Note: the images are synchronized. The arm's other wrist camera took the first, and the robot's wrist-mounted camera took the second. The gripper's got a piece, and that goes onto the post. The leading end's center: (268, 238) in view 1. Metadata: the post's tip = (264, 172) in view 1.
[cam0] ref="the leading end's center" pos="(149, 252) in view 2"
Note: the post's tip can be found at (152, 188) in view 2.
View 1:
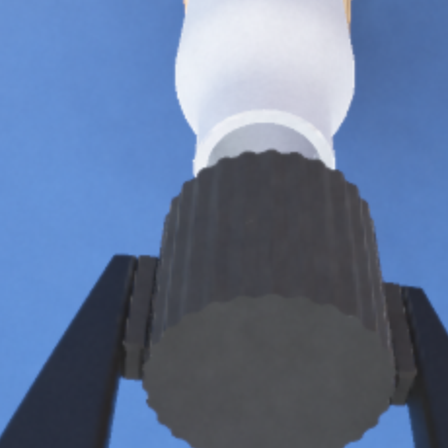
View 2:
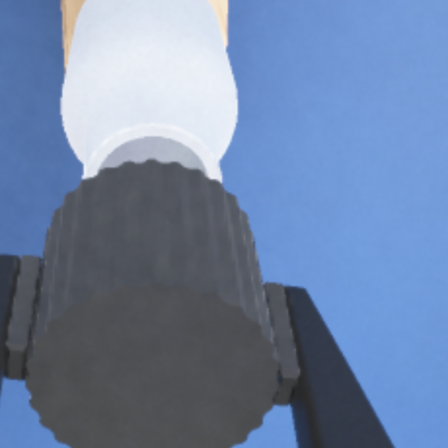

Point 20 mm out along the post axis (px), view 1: (263, 261)
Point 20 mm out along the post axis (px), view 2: (155, 264)
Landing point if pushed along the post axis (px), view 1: (268, 168)

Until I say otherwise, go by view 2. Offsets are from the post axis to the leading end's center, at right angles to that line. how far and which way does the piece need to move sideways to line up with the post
0.7 mm right

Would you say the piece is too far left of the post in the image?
Yes
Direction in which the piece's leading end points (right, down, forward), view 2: [-0.01, -0.57, 0.82]
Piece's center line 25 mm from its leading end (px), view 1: (269, 381)
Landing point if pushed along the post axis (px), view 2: (148, 191)

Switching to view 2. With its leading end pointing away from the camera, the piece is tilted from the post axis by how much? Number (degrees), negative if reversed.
0
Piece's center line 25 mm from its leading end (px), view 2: (152, 380)

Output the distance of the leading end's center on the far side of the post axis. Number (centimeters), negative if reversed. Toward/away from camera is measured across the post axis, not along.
0.06
